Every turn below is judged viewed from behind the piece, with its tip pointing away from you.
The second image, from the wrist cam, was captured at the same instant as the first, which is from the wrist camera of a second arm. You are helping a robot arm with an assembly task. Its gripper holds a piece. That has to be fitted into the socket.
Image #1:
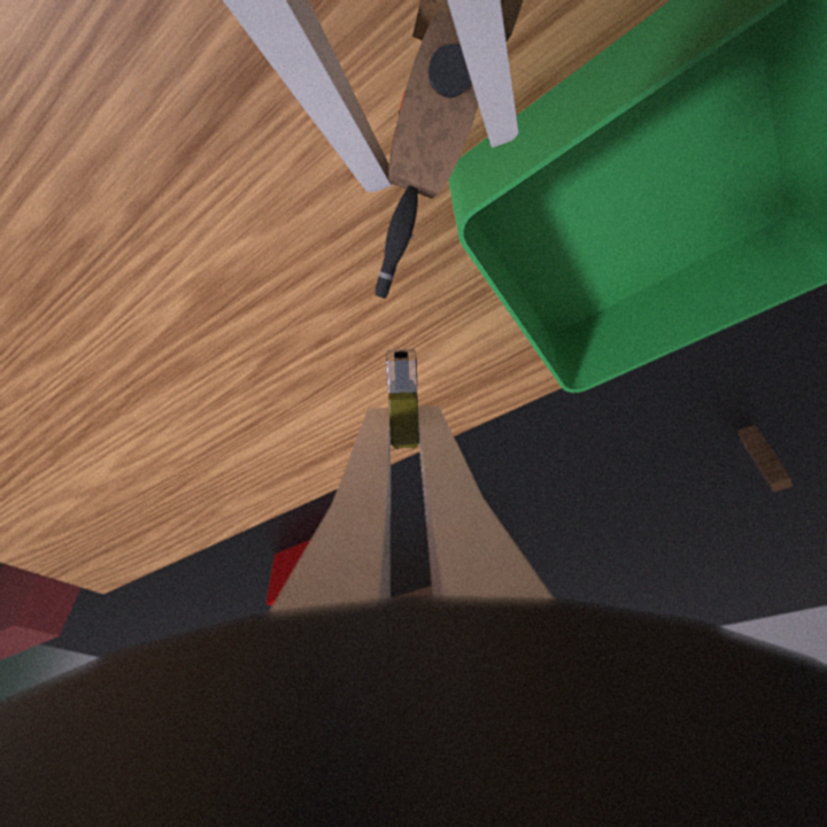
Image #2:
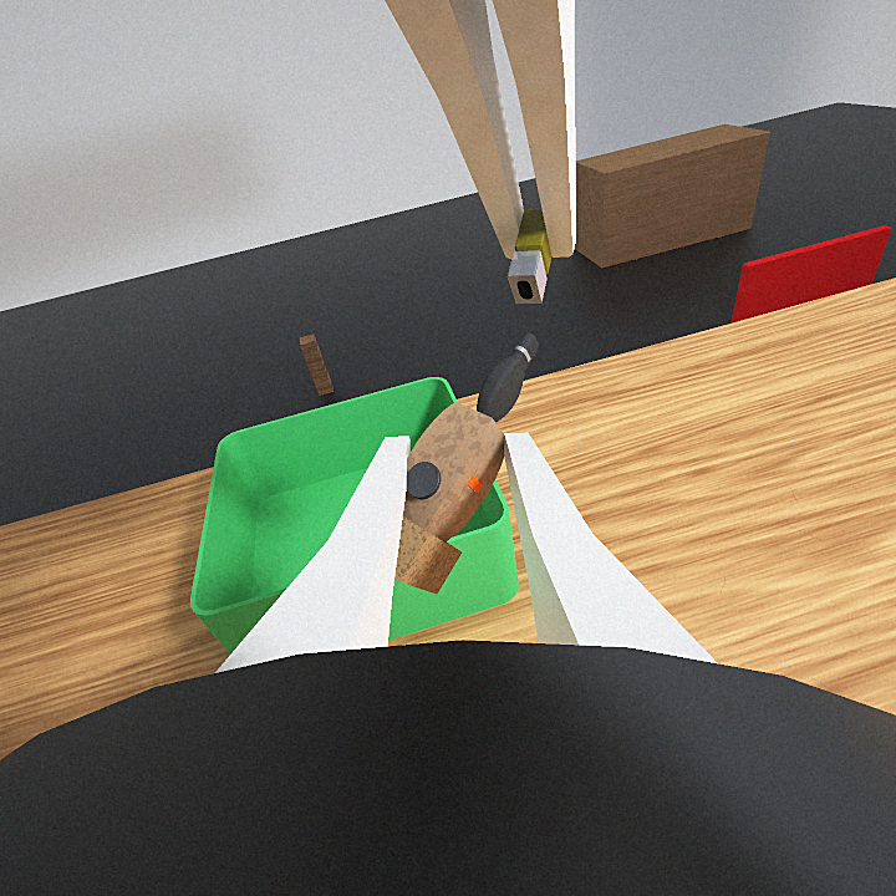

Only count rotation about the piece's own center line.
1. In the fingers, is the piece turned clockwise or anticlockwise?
anticlockwise
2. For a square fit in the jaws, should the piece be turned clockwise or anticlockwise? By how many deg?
25.2° clockwise
